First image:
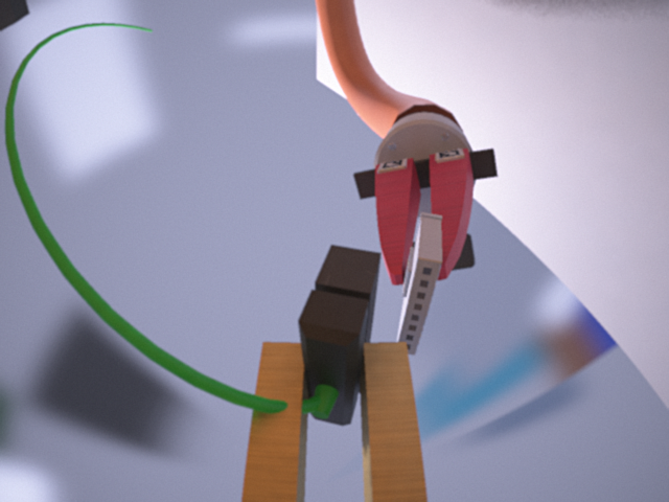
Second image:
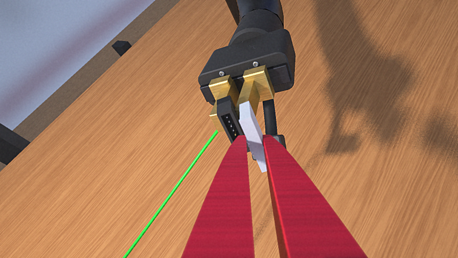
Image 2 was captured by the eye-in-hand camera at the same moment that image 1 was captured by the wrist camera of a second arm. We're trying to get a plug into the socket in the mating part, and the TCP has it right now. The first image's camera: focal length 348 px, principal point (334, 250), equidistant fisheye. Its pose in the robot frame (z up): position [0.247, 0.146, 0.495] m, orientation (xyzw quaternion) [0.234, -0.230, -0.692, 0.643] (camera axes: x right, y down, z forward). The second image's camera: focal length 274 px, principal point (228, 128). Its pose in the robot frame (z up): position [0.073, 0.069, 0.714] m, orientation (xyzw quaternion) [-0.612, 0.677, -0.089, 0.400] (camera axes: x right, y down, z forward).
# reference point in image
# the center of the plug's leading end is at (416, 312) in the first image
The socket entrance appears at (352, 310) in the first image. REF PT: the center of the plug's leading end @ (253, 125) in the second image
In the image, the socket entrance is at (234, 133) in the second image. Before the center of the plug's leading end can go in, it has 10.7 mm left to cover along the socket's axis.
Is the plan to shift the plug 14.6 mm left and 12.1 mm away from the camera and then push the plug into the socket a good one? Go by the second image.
No. Tilt the plug's tail end 2 degrees right and 8 degrees away from the camera, pivoting on its leading end. Then make that move, and push it straight in.

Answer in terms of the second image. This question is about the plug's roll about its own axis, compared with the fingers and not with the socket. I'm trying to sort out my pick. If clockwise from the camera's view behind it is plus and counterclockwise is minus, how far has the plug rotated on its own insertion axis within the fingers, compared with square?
-21°

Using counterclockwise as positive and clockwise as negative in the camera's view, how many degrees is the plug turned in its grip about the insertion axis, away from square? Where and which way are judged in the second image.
+21°
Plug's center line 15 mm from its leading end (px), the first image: (419, 283)
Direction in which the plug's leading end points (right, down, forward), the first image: [-0.25, 0.50, -0.83]
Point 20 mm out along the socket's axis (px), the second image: (236, 150)
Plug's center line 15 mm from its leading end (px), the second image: (255, 135)
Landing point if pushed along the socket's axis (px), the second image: (252, 117)
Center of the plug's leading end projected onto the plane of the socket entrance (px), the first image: (412, 341)

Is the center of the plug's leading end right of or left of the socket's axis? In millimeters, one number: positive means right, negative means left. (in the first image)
17.3

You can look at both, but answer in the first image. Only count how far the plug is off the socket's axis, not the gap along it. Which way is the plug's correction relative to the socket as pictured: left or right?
Left
